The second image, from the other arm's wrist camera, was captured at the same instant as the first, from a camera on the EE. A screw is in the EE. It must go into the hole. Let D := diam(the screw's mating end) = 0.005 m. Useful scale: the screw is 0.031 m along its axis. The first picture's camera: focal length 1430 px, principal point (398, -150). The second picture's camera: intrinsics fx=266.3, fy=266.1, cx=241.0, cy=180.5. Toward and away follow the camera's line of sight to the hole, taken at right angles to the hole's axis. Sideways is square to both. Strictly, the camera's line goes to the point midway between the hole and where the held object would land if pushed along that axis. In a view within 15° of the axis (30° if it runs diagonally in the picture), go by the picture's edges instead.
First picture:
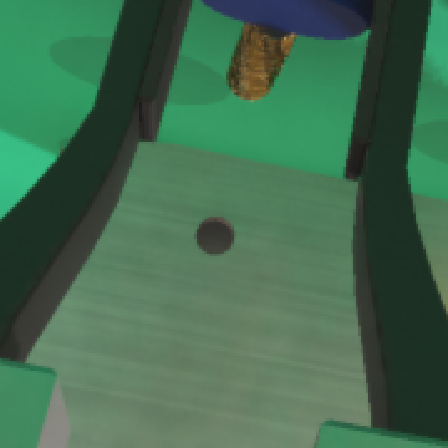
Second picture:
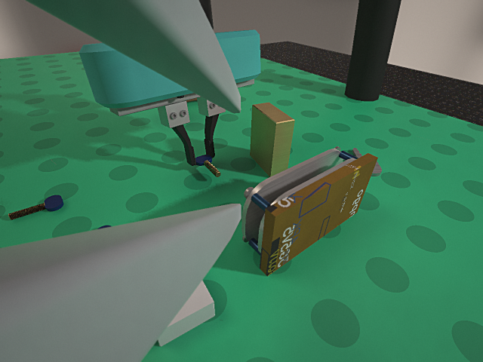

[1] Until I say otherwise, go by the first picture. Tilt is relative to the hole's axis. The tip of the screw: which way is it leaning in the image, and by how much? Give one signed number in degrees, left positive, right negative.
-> 3°
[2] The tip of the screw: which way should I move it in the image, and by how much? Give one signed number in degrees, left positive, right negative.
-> -3°
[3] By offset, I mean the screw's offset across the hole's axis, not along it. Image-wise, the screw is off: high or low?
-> High
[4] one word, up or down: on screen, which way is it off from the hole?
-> up
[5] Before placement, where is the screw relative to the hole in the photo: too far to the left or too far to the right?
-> It's too far to the right.
